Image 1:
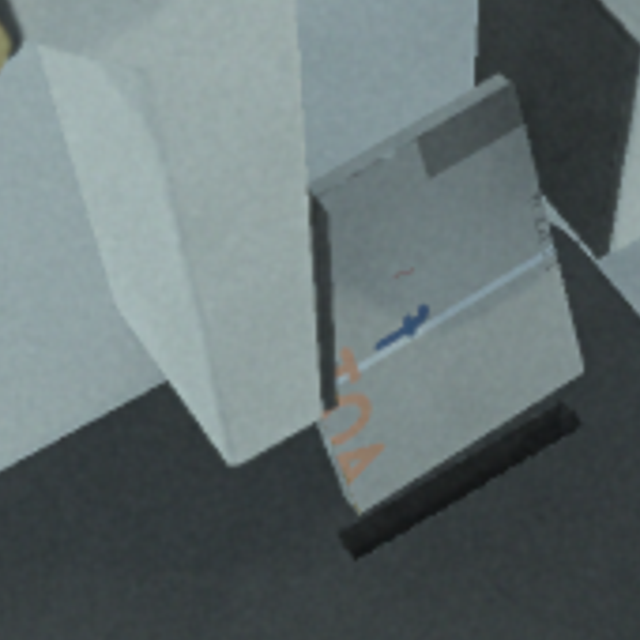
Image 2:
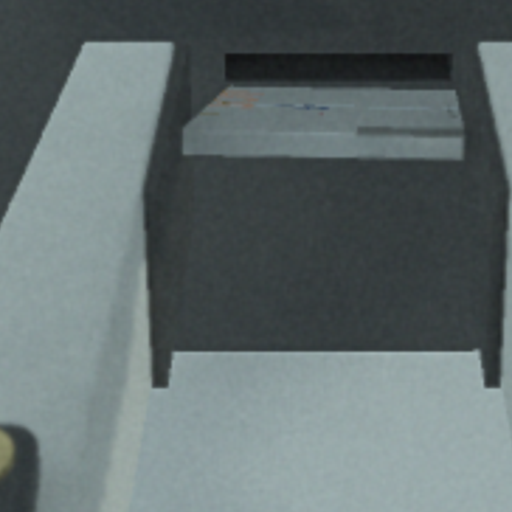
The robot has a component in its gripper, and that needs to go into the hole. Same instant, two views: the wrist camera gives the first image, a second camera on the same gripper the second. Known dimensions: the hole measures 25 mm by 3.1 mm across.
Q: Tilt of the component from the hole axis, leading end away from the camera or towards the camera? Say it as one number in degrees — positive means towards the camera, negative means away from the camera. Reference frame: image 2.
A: -20
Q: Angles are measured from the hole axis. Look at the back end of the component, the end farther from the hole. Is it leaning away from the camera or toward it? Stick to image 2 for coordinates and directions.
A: Toward it
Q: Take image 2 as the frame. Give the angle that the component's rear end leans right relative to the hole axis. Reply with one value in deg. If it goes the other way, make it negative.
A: -3
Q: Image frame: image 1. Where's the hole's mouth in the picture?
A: (462, 477)
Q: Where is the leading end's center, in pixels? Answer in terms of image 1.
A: (467, 436)
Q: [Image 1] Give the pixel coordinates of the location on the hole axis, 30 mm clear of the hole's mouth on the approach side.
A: (474, 295)
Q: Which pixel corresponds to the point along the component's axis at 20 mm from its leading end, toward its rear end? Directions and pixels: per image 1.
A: (414, 267)
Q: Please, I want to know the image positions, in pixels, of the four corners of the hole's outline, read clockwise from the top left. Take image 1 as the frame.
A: (336, 533), (563, 399), (583, 424), (355, 559)
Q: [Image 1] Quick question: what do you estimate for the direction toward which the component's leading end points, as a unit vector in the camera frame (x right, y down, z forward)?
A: [0.21, 0.67, 0.71]
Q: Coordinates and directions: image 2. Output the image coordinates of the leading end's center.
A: (341, 98)
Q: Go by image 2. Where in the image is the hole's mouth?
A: (337, 67)
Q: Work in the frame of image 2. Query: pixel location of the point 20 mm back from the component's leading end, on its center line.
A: (330, 125)
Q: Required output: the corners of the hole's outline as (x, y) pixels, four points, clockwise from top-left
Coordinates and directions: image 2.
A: (224, 54), (451, 54), (450, 80), (225, 80)
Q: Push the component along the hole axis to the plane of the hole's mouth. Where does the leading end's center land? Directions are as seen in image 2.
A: (340, 67)
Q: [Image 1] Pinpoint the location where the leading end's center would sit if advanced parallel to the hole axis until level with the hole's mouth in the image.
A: (465, 476)
